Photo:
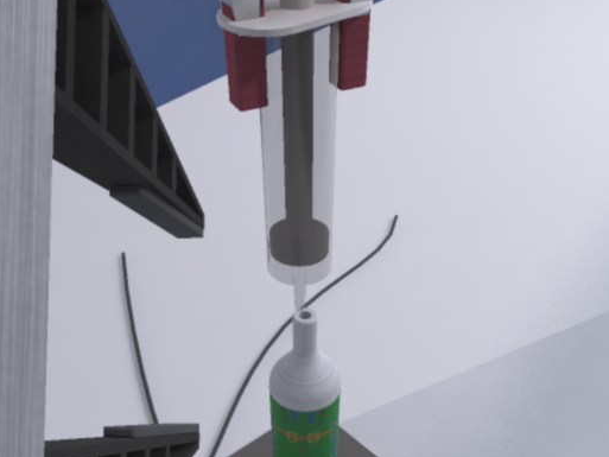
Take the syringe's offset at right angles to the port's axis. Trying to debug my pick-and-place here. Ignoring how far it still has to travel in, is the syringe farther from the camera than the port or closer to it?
Closer

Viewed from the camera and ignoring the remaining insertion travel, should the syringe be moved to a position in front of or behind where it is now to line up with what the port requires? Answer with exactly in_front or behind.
behind

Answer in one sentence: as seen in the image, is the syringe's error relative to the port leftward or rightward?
Its error is leftward.

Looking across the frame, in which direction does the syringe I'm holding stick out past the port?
To the left.
